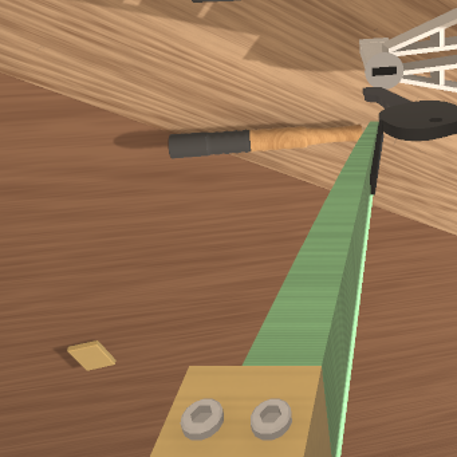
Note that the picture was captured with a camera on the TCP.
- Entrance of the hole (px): x=384, y=71
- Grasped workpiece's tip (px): x=366, y=91
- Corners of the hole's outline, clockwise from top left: x=371, y=67, x=396, y=66, x=396, y=74, x=372, y=76
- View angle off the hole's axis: 20°
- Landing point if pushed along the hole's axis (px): x=360, y=70
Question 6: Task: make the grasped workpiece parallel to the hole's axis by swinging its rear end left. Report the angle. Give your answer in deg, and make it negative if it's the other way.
+21
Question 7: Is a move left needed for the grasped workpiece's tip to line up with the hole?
No
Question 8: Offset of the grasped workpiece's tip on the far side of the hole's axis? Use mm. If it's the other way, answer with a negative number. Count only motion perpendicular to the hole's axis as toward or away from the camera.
-3
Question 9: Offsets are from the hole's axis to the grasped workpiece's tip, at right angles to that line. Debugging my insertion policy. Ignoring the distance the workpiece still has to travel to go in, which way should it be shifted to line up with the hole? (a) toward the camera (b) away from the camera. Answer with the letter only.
b
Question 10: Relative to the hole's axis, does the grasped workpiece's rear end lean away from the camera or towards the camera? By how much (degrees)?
0°
